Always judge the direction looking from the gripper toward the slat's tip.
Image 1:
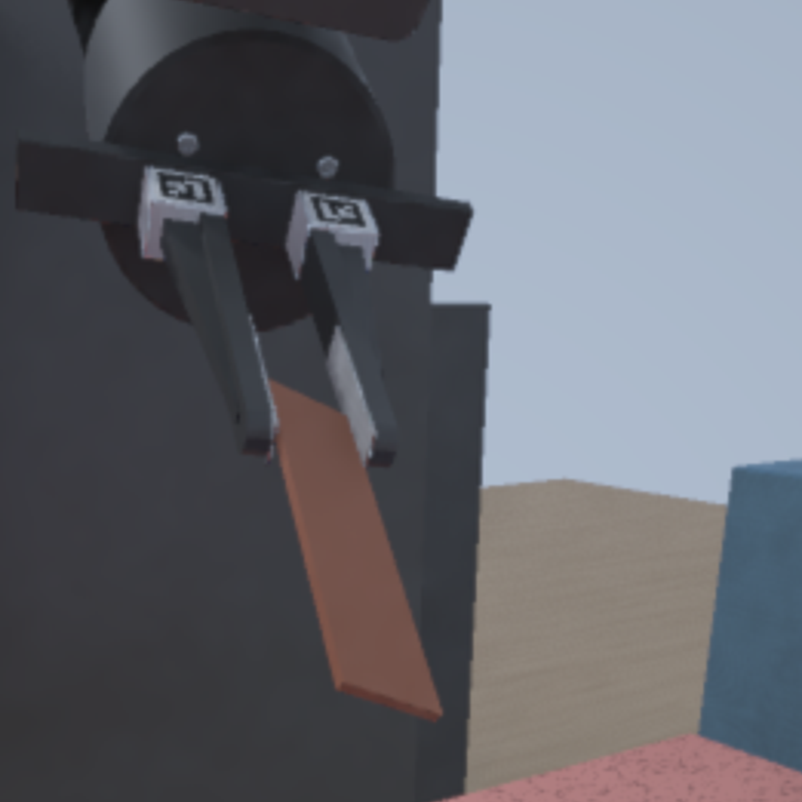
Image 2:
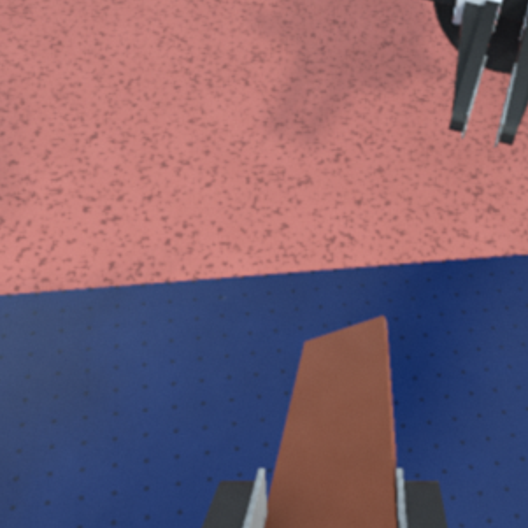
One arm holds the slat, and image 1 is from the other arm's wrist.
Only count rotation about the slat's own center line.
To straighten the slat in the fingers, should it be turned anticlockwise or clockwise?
clockwise
